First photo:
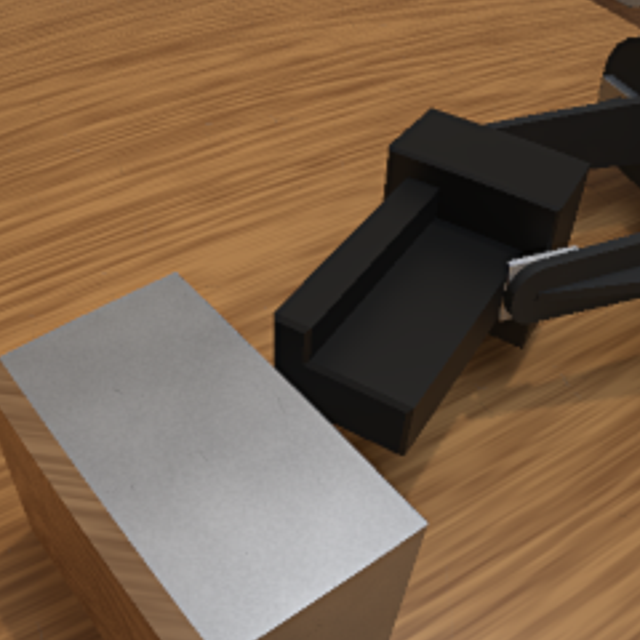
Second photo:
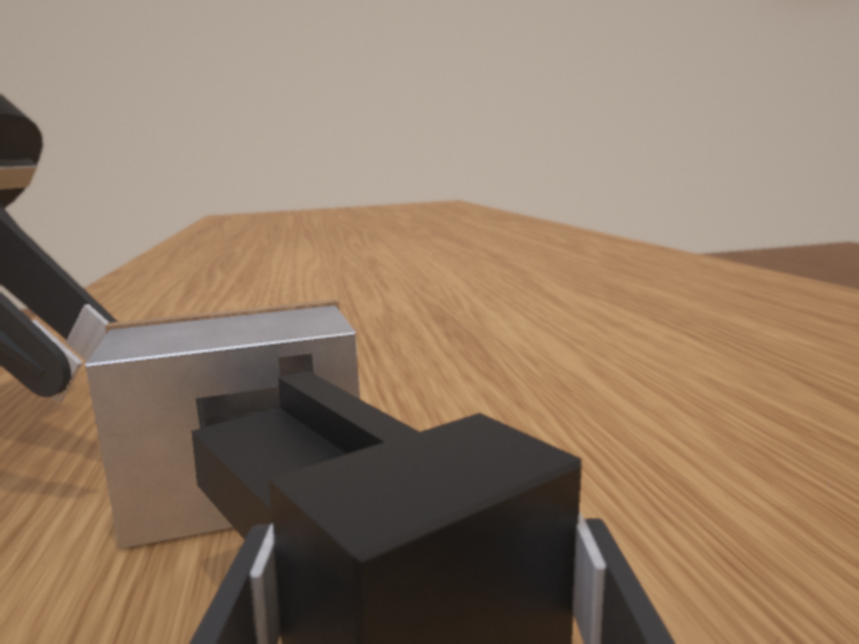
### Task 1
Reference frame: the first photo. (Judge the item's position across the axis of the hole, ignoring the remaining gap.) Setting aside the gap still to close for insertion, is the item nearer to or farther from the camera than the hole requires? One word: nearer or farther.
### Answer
nearer
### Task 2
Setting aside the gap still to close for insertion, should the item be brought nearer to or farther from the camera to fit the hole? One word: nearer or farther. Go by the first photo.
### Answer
farther
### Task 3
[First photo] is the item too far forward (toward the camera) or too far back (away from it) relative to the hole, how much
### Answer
too far forward, 1.1 mm
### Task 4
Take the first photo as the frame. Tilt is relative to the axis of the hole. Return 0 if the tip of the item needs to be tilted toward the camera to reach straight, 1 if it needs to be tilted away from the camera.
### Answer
1
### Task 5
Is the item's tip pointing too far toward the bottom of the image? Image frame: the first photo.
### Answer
Yes
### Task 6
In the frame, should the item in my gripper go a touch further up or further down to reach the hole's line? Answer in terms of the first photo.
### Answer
up
